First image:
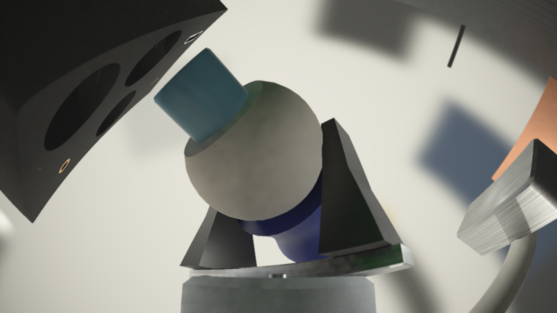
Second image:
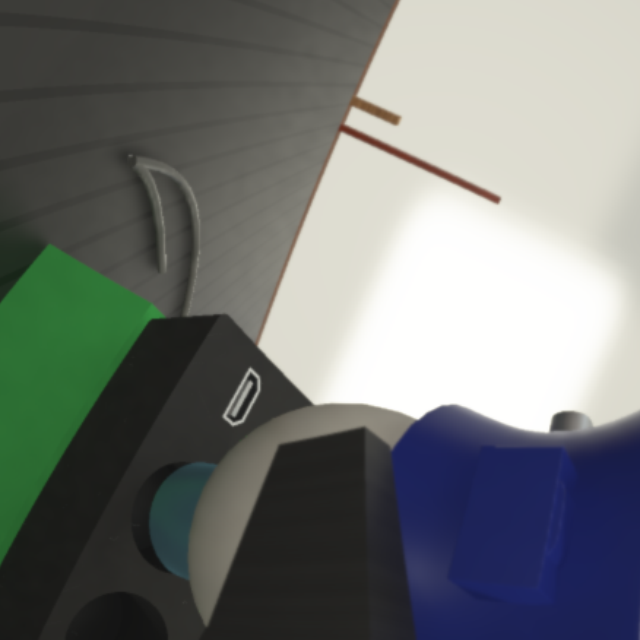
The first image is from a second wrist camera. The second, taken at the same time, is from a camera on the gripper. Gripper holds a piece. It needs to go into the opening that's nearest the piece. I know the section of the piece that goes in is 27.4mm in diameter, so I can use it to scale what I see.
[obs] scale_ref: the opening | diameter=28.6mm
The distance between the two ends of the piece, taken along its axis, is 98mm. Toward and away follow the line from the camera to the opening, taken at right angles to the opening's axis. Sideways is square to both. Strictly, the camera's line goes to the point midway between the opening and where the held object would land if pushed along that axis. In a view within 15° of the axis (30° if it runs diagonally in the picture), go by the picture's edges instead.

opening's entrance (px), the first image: [153, 58]
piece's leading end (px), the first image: [179, 72]
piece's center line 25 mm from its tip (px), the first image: [224, 119]
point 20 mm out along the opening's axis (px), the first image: [189, 95]
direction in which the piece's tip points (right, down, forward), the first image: [-0.58, -0.63, -0.51]
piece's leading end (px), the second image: [195, 520]
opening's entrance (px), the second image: [181, 518]
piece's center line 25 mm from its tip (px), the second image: [275, 542]
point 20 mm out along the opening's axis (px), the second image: [232, 536]
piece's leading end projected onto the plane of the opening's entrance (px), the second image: [169, 510]
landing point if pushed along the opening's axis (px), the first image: [159, 51]
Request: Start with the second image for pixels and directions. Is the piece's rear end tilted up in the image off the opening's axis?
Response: yes
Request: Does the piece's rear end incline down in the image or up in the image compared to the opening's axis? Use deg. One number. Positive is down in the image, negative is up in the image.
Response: -2
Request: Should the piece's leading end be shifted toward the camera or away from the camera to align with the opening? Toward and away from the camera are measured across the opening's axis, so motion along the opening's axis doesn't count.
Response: away
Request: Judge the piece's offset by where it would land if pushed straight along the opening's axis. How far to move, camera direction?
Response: 4.1 mm away from the camera.
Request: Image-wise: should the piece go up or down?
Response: Down
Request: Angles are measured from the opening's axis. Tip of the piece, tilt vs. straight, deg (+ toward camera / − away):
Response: 3°
